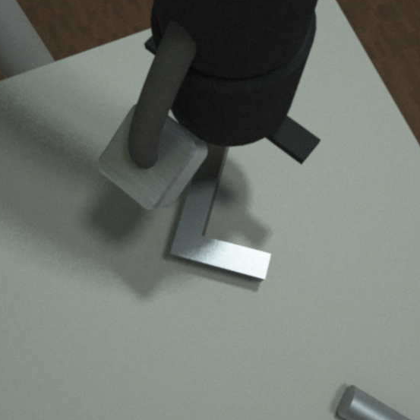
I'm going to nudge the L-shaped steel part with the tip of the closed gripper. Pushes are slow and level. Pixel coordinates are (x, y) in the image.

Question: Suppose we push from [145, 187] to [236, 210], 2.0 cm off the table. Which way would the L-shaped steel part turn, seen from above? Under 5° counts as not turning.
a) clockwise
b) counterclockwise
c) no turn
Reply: a
